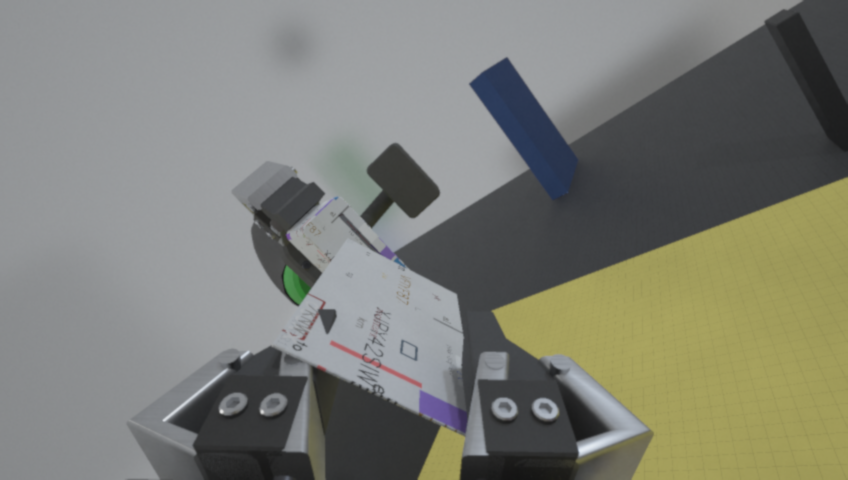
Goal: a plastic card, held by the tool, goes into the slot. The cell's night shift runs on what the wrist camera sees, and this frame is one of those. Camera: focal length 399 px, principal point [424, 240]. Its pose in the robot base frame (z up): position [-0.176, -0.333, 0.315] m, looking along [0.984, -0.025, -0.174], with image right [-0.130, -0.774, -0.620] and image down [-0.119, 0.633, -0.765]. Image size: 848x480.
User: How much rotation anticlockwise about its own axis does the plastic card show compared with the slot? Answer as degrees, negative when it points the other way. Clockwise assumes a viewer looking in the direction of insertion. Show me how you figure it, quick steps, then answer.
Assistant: Across its tip, its midline runs from [350, 240] to [453, 293]
Matched to the slot, that would run from [362, 224] to [440, 307]
So it's rolled about 20° anticlockwise
=> 20

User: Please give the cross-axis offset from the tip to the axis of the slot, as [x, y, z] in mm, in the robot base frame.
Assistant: [-1.6, 1.8, 6.9]

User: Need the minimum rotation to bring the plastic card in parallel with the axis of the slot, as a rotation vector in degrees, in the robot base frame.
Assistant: [-2, -5, 34]

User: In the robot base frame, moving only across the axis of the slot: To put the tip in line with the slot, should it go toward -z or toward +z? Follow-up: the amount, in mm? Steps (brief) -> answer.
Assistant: Move toward the bottom of the picture ≈ -3.7 mm, along [-0.17, 0.65, -0.74]
Move further from the camera ≈ -6.3 mm, along [0.36, -0.66, -0.66]
z: -3.7 × -0.74 + -6.3 × -0.66 = 6.9 mm
=> +z, 6.9 mm

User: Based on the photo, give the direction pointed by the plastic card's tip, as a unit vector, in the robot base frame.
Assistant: [0.98, -0.21, 0.04]

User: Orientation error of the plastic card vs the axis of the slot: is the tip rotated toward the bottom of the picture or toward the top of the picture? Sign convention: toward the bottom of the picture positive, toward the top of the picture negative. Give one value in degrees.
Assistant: -20

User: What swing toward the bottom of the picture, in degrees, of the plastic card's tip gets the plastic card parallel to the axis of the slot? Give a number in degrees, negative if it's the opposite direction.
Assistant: 20

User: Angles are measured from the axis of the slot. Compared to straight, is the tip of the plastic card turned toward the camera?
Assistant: No

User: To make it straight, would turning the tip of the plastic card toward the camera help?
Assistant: Yes

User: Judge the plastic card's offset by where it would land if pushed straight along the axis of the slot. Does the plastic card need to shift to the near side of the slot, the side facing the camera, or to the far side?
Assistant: near

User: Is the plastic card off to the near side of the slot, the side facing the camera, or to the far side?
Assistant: far

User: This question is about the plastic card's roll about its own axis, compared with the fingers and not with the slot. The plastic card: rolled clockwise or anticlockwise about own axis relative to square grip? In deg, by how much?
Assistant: Clockwise, 28°

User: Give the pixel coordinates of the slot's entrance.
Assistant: [382, 258]

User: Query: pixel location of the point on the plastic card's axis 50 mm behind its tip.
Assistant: [392, 321]

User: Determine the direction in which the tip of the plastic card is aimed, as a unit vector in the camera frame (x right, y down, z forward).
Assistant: [0.01, -0.28, 0.96]

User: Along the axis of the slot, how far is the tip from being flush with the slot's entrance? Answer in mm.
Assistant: 8.2 mm

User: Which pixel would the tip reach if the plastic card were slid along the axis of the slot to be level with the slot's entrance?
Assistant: [394, 267]
